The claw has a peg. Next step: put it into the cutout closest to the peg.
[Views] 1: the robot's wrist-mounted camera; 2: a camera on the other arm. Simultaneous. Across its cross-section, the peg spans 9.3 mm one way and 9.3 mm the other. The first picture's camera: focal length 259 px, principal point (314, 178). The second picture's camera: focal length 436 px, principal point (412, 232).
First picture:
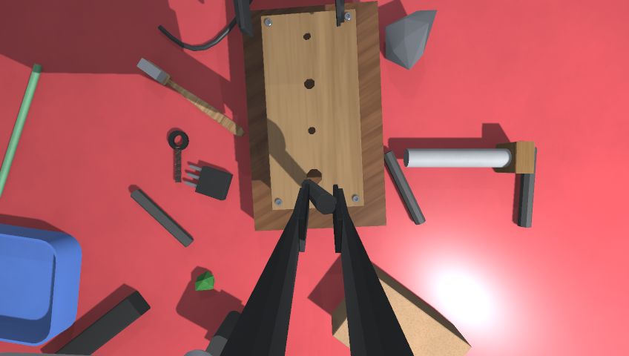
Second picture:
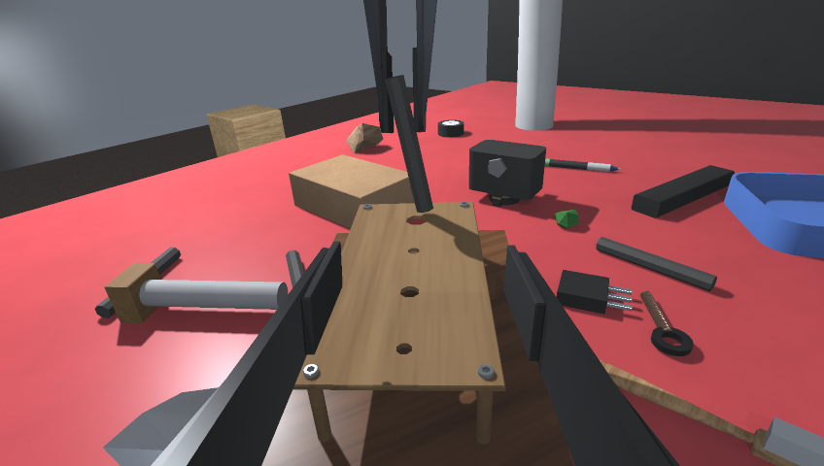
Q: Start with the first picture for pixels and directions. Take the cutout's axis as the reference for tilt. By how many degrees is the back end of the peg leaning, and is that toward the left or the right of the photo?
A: 10°, toward the right.
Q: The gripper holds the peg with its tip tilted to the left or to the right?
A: The tip is tilted to the left.
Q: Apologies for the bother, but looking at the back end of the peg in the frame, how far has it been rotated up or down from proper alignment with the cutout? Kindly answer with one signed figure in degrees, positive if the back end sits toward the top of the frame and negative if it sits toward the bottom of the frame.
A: -2°
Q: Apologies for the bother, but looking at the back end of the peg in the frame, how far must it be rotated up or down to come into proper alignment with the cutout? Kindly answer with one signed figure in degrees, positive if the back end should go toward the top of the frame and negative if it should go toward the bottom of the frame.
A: +2°
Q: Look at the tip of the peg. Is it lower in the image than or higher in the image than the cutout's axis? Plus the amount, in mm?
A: lower, 6.3 mm
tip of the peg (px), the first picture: (308, 185)
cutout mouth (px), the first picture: (314, 176)
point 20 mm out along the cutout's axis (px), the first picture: (312, 177)
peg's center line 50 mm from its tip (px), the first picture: (319, 196)
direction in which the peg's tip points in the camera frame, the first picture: [-0.14, -0.09, 0.99]
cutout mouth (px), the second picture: (416, 220)
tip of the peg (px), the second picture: (425, 209)
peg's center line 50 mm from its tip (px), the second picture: (404, 119)
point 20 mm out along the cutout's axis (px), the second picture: (415, 185)
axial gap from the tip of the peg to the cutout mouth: 3.6 mm
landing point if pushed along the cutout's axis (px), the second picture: (425, 215)
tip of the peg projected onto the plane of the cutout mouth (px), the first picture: (308, 185)
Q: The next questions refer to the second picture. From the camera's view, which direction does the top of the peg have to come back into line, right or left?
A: Right
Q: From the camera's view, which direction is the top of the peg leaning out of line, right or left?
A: Left
